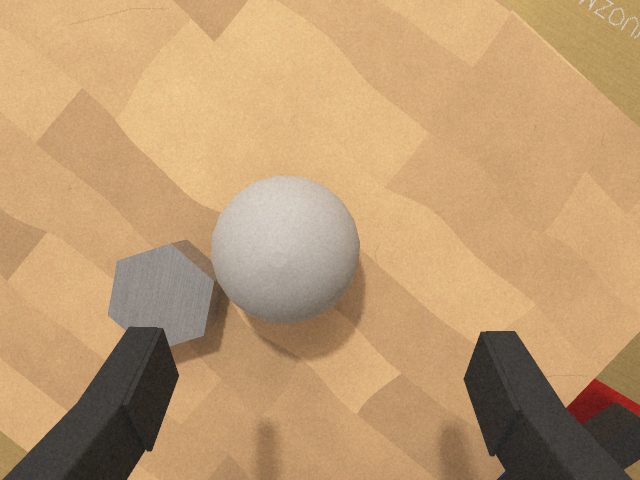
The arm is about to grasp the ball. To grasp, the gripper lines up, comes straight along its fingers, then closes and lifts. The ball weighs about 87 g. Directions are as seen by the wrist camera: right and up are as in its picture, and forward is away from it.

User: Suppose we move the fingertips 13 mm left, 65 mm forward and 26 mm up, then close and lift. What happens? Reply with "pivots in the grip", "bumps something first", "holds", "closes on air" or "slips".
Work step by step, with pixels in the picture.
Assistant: Open fingertips: [200, 247] and [379, 249]
Their height above the table: 40 mm
Way in: clear.
The fingers overlap it by 26 mm from their tips.
Width at the pads: 63 mm
Once gripped, the pads press on it about 15° from head-on.
Weight: about 87 g
Center of mass: [286, 249]
The pads can hold that.
Answer: holds

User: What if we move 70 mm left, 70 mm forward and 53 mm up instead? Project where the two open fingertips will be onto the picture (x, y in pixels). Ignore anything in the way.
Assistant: [75, 185] and [249, 187]

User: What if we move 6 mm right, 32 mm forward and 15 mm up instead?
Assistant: [227, 280] and [452, 282]

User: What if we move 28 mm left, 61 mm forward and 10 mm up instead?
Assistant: [162, 285] and [346, 287]

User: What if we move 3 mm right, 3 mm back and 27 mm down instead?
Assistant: [179, 464] and [488, 468]

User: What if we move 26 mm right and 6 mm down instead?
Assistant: [274, 375] and [573, 379]
